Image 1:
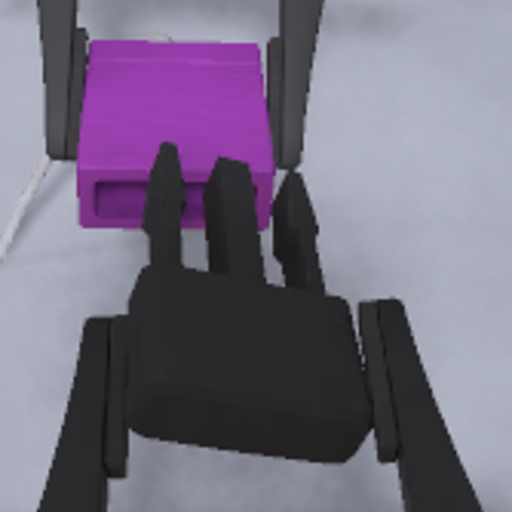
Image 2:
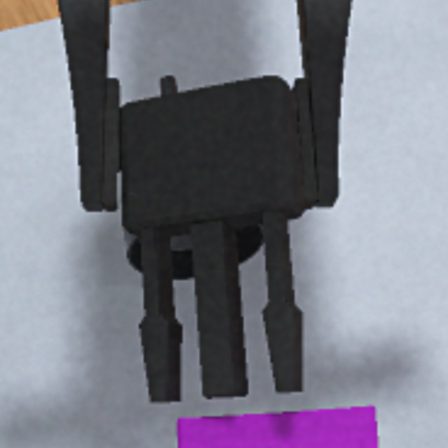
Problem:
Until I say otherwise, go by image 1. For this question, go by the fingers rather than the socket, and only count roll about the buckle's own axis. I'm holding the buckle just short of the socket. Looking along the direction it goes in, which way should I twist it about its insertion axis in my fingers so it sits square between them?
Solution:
Counterclockwise
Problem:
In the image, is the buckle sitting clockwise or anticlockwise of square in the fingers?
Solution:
clockwise
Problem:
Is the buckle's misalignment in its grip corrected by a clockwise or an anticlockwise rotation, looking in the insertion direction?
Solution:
Anticlockwise
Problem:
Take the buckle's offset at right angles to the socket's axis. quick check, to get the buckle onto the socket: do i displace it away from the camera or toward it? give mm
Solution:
away from the camera, 7.4 mm
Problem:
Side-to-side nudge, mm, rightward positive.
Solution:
-8.2 mm
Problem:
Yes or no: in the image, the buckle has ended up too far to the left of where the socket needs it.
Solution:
No
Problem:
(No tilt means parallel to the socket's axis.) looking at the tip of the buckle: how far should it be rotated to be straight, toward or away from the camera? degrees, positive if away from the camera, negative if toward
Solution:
-4°
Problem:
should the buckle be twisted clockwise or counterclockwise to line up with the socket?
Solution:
counterclockwise
